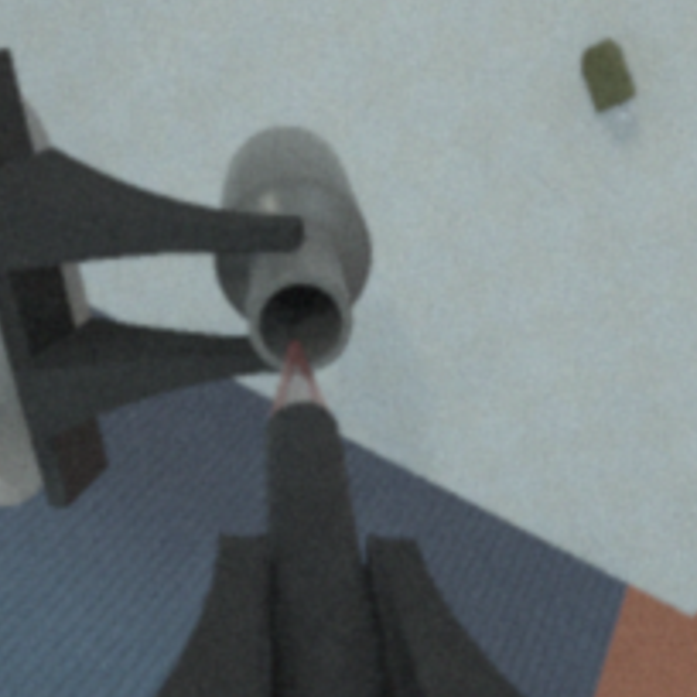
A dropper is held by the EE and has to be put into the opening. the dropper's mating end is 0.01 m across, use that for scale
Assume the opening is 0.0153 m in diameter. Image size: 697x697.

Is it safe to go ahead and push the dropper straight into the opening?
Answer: Yes. It's lined up and straight, so slide it straight in.

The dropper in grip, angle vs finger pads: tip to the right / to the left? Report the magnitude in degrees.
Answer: 0.0°
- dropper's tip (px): (294, 346)
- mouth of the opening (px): (300, 324)
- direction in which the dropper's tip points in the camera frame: [-0.02, -0.52, 0.86]
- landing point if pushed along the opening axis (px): (292, 325)
